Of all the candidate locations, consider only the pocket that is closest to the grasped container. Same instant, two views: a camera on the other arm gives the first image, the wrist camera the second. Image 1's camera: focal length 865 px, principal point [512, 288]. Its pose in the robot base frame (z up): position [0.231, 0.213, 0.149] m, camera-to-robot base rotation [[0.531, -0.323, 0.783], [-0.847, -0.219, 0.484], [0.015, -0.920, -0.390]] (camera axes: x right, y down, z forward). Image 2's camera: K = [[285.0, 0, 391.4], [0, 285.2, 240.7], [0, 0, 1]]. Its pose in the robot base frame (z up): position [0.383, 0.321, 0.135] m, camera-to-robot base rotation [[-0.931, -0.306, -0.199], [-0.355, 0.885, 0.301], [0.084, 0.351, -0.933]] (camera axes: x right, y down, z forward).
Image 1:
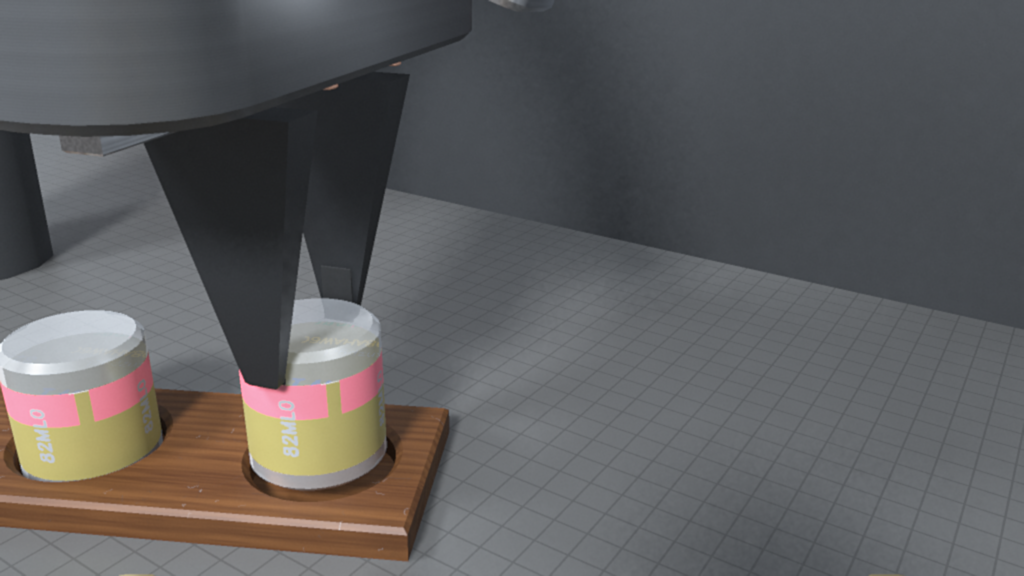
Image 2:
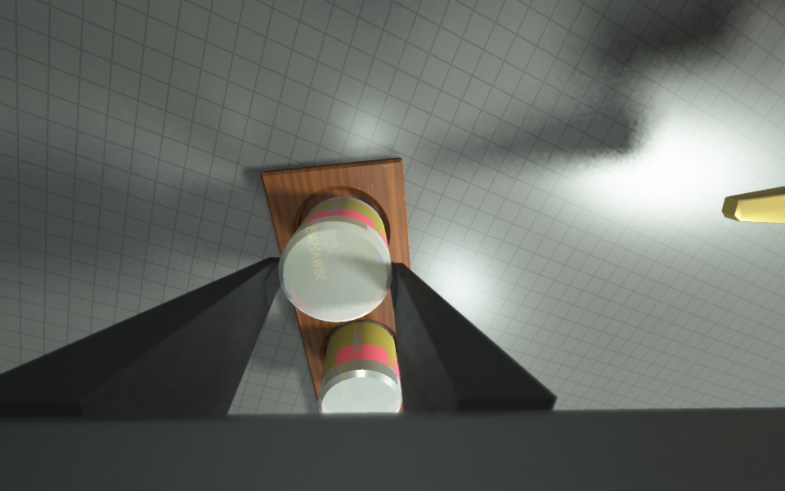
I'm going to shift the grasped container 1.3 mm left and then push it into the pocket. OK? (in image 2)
Yes. It's already straight, so go ahead.
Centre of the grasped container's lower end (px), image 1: [319, 454]
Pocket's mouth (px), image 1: [323, 453]
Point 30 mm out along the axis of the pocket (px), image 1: [315, 359]
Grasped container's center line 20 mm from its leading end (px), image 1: [314, 392]
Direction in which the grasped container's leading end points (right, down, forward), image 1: [-0.01, 0.92, 0.39]
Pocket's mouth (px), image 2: [342, 234]
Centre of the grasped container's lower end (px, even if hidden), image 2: [344, 235]
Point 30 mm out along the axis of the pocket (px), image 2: [335, 261]
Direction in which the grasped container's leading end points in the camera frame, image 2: [-0.08, -0.35, 0.93]
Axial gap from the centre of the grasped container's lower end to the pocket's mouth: 0.2 mm
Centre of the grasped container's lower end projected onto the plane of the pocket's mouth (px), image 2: [344, 235]
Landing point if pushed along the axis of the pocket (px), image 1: [319, 455]
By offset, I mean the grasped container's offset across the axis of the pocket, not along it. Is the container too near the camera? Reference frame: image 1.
Yes
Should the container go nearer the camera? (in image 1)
No
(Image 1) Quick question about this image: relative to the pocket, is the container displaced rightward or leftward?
It's displaced leftward.
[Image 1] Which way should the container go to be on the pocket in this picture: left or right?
right
